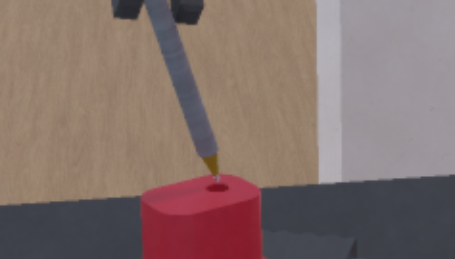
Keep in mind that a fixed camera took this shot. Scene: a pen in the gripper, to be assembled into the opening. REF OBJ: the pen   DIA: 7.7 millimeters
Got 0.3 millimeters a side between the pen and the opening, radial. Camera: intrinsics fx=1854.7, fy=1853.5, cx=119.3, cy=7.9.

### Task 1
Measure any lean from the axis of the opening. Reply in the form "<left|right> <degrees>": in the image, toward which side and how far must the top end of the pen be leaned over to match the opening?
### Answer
right 15
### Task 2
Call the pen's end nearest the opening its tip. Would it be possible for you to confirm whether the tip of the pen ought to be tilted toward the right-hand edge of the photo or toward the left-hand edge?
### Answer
It ought to be tilted toward the left-hand edge.
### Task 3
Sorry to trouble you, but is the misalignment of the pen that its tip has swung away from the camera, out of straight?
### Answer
Yes
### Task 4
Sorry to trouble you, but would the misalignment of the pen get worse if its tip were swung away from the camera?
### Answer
Yes
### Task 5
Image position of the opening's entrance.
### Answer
[217, 187]
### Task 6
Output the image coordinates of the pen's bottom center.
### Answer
[218, 181]
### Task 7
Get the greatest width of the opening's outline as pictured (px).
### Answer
24 px
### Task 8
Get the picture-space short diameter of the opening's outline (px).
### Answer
9 px
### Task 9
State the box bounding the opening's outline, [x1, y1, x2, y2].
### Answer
[205, 183, 229, 191]
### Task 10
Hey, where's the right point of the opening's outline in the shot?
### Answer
[229, 187]
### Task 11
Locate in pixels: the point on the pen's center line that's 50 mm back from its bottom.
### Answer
[177, 64]
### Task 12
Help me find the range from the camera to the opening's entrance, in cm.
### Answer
65.2 cm
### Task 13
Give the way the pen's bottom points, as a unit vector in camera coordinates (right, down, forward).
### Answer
[0.30, 0.83, 0.46]
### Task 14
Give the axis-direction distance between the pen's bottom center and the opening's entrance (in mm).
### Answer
1 mm
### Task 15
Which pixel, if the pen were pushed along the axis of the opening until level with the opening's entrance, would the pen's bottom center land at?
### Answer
[218, 185]
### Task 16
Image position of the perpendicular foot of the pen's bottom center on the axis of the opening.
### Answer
[217, 183]
